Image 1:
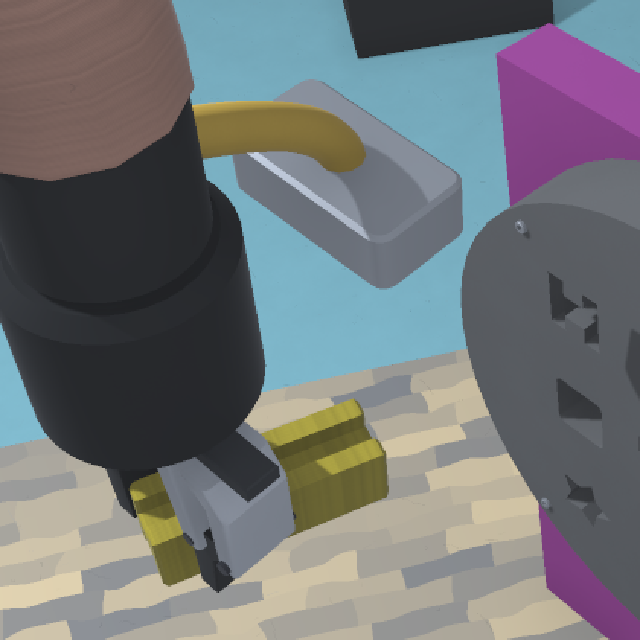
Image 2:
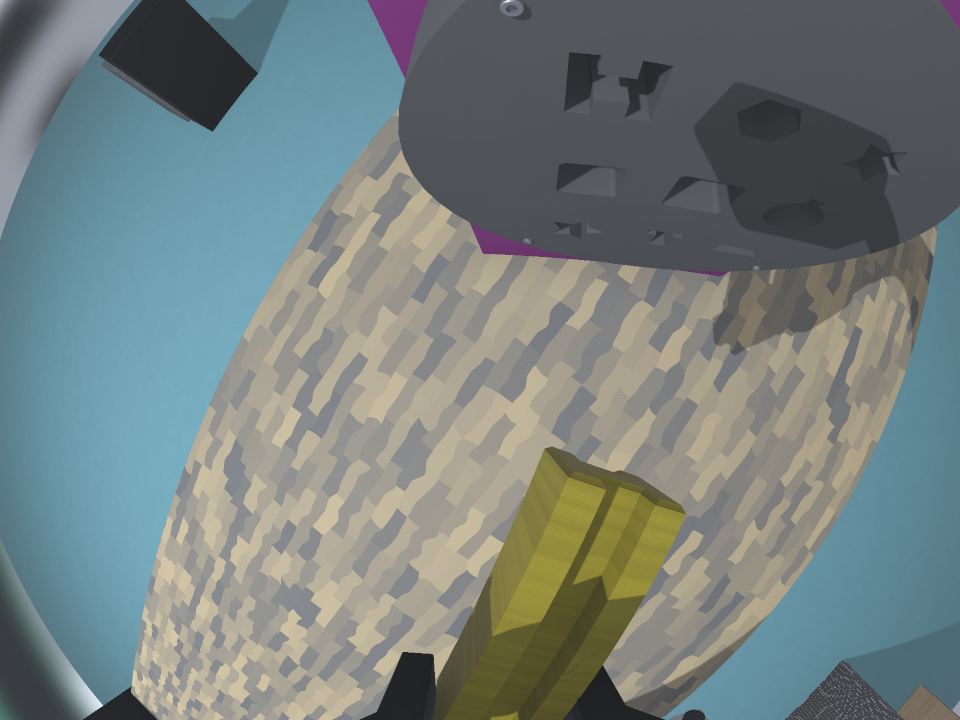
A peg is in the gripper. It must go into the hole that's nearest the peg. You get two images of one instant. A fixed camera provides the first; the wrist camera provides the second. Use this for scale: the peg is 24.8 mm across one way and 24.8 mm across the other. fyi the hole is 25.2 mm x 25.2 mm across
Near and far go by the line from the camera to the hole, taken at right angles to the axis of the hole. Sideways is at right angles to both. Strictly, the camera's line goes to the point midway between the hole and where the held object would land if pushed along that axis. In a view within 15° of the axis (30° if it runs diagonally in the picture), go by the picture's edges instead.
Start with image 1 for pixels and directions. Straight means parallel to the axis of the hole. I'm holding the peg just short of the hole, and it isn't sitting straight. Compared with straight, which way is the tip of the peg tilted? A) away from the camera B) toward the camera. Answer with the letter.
B
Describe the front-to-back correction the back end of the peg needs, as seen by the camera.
Leaning toward the camera
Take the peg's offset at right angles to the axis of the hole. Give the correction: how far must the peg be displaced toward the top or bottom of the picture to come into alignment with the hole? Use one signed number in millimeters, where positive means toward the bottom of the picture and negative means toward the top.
+3.1 mm
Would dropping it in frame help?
Yes
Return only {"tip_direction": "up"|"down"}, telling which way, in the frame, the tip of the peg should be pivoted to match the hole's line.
{"tip_direction": "up"}
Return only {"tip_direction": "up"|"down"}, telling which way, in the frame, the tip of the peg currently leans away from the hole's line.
{"tip_direction": "down"}
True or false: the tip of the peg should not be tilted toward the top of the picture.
False
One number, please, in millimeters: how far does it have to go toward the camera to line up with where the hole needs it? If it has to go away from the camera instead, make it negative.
-4.5 mm
